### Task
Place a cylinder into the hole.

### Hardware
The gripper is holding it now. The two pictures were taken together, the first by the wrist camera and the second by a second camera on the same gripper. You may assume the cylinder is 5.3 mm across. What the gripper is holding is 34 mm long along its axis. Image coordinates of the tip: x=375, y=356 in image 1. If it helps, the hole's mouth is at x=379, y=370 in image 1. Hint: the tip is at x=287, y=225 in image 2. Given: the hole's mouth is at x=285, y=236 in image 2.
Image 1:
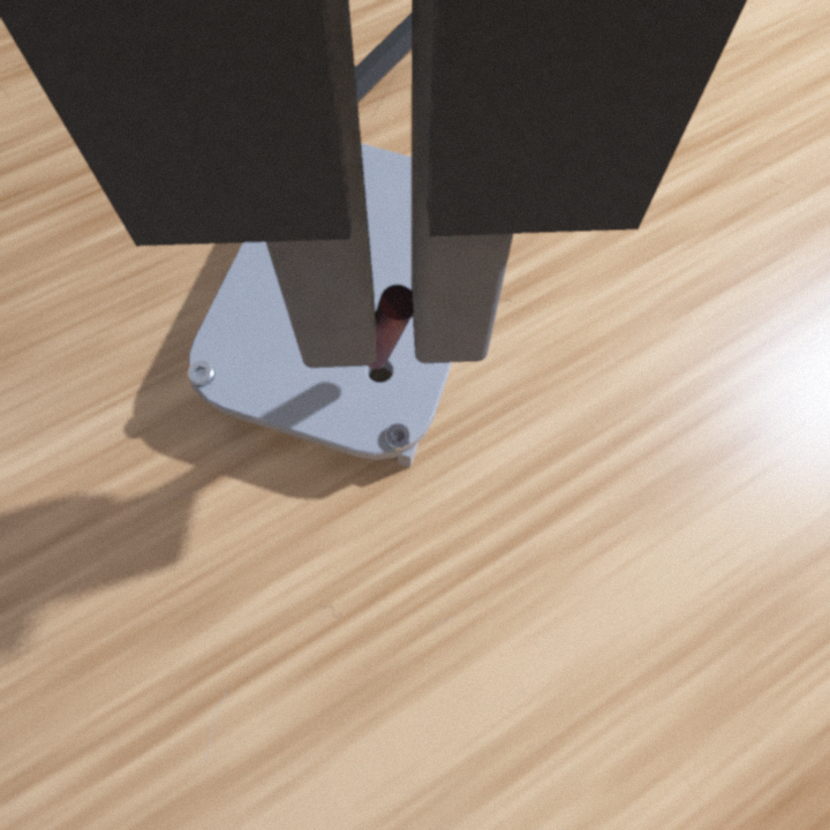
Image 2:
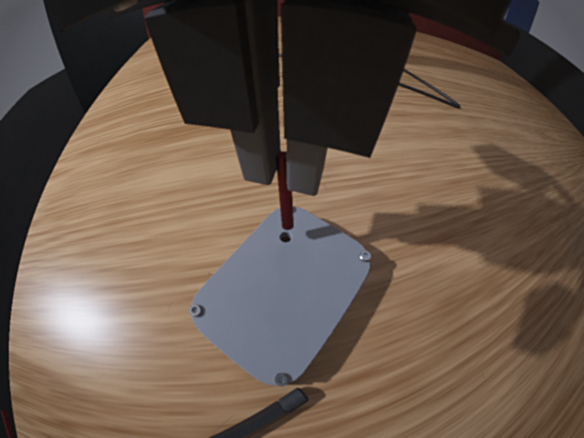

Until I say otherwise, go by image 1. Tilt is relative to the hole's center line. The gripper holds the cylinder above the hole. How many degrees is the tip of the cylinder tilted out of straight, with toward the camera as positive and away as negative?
-13°
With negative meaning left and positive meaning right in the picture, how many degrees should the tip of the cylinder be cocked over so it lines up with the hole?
7°
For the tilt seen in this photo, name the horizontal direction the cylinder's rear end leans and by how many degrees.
Right, 7°
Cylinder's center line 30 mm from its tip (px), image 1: x=394, y=311
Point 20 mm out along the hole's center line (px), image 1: x=375, y=326
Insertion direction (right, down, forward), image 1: [-0.02, 0.32, 0.95]
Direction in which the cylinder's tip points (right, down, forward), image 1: [-0.16, 0.12, 0.98]
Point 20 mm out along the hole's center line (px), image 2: x=286, y=212
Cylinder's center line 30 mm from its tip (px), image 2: x=283, y=165
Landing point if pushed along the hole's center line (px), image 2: x=287, y=235
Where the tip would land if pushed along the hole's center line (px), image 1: x=377, y=373
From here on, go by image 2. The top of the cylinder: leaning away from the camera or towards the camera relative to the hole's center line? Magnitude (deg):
Away, 14 degrees
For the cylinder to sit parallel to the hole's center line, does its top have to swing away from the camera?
No
